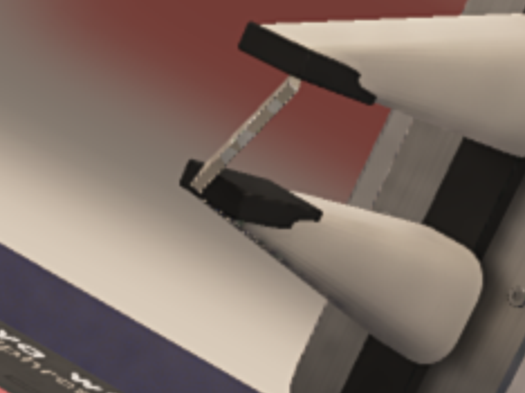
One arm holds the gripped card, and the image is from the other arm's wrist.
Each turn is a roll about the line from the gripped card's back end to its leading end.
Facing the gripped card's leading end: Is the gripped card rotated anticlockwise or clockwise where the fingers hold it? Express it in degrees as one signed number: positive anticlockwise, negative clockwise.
-20.2
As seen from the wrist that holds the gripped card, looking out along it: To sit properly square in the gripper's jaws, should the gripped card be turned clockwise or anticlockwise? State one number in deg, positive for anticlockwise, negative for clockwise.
-20.2
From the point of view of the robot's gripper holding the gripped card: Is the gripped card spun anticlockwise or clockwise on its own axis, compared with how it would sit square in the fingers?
anticlockwise
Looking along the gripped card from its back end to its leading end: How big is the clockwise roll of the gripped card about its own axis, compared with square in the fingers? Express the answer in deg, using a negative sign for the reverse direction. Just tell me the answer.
-20.2
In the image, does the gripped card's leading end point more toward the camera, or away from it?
toward
